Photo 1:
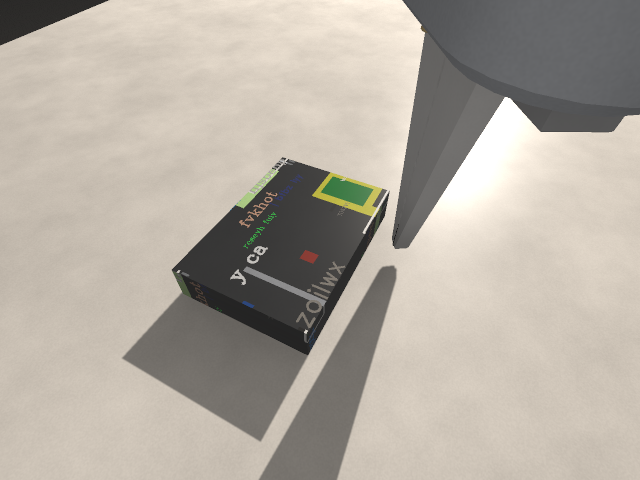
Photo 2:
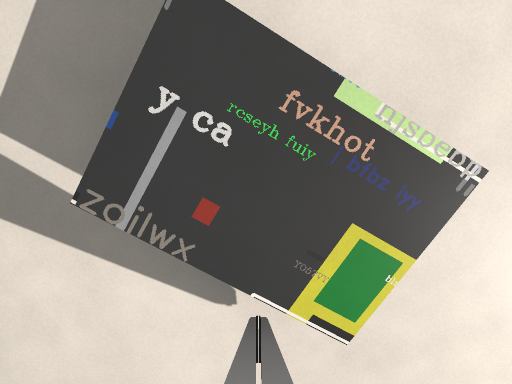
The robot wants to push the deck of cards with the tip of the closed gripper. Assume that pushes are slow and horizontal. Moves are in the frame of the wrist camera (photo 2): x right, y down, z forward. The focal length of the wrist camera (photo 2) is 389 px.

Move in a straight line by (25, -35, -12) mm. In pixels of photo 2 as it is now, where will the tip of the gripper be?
(333, 228)

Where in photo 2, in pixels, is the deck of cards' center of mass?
(274, 177)

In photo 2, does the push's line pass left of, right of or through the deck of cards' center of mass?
Right of it

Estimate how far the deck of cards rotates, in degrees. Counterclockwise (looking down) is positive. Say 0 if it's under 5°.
26

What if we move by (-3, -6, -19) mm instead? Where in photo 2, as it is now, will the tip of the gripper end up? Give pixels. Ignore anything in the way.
(249, 324)
